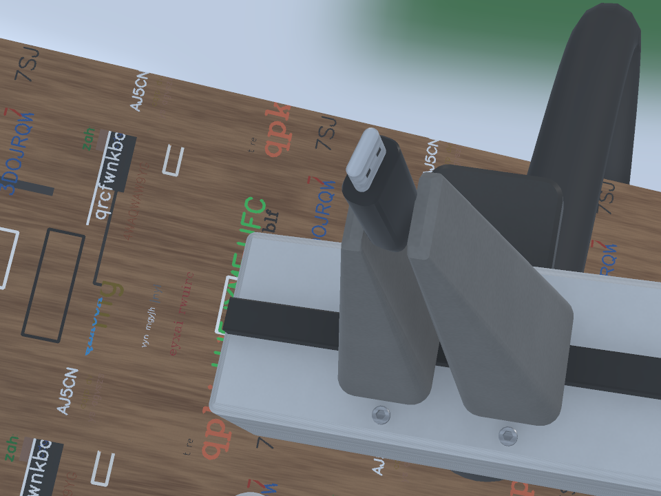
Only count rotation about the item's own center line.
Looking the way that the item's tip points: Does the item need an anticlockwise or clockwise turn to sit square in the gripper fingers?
clockwise
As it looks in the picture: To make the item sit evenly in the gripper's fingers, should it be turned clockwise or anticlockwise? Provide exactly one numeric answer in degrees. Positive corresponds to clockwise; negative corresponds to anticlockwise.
-15
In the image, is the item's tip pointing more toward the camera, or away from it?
toward
